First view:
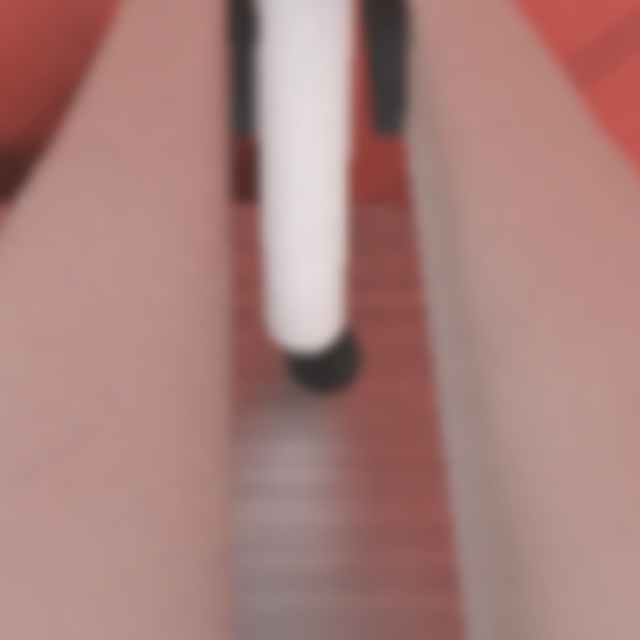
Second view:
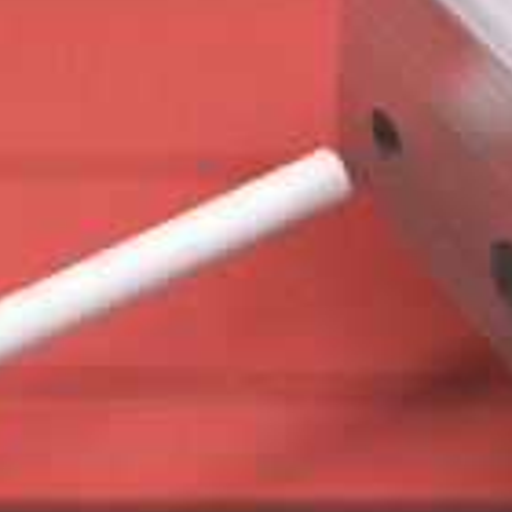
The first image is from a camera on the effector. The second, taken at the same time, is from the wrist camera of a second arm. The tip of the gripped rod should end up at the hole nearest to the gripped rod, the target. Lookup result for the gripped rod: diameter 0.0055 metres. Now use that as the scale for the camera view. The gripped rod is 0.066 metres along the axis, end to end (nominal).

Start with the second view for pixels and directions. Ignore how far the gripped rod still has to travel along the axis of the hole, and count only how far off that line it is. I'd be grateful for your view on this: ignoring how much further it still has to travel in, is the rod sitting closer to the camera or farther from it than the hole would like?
closer

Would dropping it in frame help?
No

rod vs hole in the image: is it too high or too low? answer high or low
low

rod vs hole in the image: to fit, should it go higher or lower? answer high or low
high
